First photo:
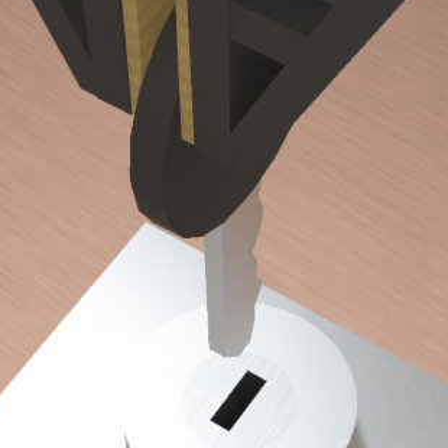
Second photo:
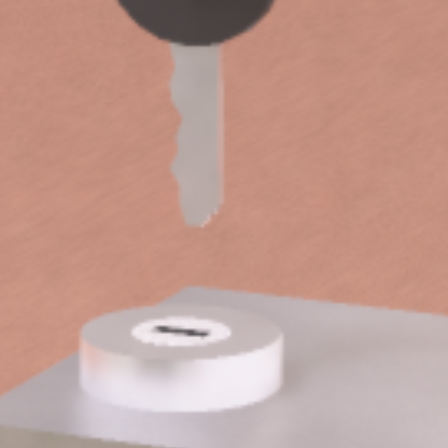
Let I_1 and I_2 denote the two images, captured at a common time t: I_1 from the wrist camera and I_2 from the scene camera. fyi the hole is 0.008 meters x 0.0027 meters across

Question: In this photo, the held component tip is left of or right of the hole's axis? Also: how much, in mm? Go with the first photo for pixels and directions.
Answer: 0.2 mm left

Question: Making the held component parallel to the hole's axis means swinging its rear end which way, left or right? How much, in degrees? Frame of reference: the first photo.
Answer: 0°

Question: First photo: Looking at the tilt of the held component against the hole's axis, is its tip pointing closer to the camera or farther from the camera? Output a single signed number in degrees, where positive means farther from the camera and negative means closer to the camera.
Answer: -1

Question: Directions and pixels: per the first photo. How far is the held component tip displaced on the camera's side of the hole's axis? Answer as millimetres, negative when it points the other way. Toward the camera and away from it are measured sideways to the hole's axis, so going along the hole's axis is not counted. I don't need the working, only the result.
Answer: 2.1

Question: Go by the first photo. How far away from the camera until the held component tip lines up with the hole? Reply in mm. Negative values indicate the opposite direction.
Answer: 2.1
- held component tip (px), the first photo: (236, 344)
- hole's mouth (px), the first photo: (238, 400)
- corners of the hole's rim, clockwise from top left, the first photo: (247, 370), (267, 381), (229, 432), (209, 420)
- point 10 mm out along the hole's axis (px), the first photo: (238, 352)
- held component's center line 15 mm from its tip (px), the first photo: (235, 253)
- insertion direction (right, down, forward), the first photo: [0.01, 0.42, 0.91]
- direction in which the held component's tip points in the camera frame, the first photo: [0.02, 0.43, 0.90]
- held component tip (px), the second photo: (196, 224)
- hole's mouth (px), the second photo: (181, 331)
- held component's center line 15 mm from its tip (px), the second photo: (195, 113)
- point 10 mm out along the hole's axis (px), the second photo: (180, 259)
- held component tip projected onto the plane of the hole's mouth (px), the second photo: (197, 331)
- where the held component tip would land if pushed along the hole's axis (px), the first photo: (236, 417)
